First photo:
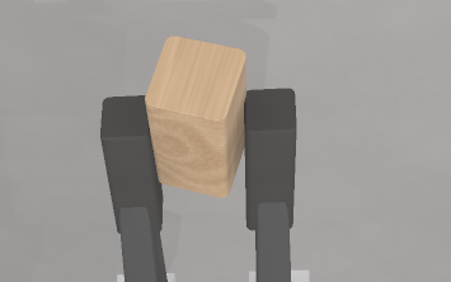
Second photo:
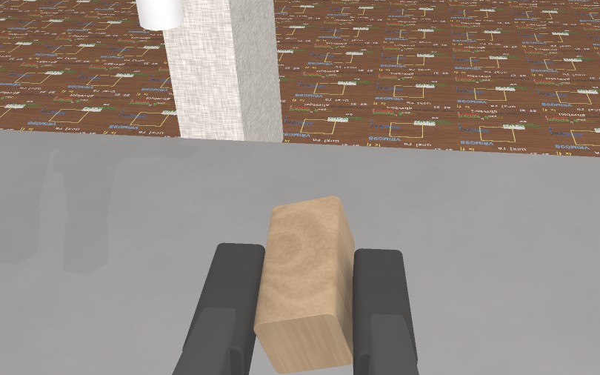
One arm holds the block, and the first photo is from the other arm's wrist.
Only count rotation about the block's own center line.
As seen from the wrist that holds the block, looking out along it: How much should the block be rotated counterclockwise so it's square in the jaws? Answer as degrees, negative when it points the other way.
-17

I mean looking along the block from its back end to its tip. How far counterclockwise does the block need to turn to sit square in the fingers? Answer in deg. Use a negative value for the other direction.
-17

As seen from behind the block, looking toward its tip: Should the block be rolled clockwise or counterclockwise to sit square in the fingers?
Clockwise
